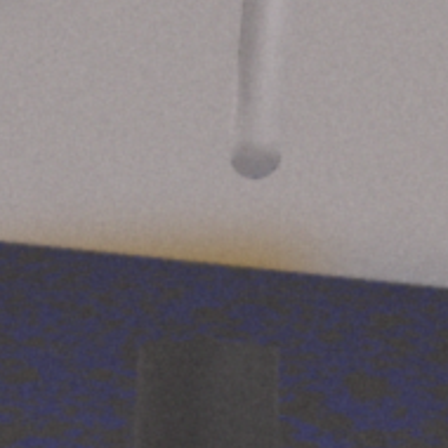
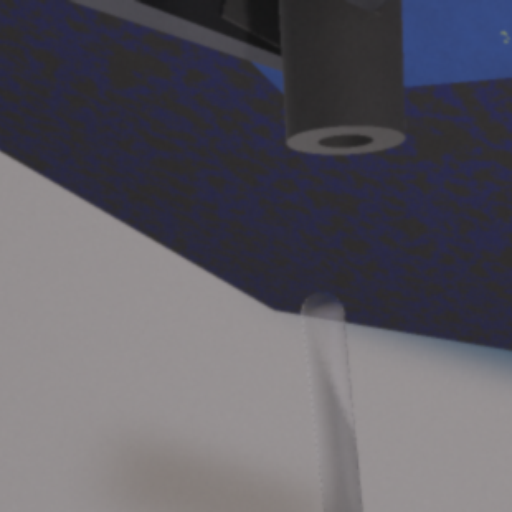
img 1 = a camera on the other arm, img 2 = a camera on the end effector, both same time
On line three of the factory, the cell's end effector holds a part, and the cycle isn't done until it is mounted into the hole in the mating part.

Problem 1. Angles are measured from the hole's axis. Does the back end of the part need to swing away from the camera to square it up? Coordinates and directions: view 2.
No
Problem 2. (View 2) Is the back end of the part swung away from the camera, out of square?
Yes
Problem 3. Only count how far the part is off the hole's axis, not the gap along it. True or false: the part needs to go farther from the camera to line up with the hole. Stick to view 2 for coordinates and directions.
False
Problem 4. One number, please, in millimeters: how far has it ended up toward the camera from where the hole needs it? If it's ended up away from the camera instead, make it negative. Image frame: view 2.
-3.7 mm
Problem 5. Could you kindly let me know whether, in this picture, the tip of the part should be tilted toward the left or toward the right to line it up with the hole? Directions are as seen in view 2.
The tip should be tilted toward the right.
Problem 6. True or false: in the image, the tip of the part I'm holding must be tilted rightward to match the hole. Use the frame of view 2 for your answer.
True
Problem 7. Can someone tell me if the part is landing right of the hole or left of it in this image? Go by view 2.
It's landing left of it.
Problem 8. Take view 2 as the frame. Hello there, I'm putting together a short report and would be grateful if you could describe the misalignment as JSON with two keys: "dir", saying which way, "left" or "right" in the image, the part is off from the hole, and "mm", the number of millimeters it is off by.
{"dir": "left", "mm": 6.2}
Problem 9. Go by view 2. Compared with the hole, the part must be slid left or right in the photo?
Right
